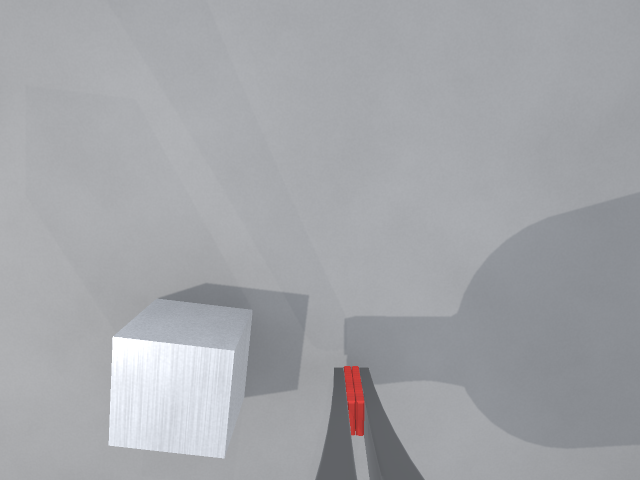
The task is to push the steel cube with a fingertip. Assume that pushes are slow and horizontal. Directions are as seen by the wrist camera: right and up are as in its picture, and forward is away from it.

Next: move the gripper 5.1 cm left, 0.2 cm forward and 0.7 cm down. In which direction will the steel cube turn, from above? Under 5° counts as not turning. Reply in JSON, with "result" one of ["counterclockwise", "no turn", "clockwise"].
{"result": "clockwise"}
